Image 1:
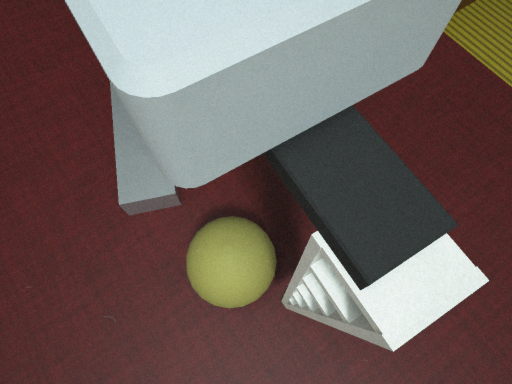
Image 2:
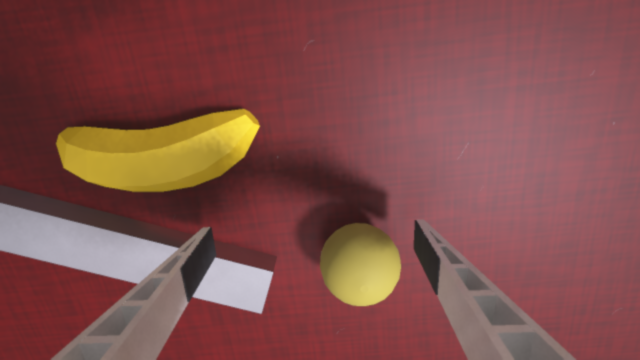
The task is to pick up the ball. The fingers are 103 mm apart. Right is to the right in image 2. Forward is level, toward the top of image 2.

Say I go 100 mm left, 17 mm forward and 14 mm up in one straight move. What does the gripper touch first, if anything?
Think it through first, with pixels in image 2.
Path of the gripper's tip: [313, 238] to [96, 218]
Height above the table: 25 mm to 39 mm
After 12 mm, a finger hits the ball at [392, 246].
Answer: The ball
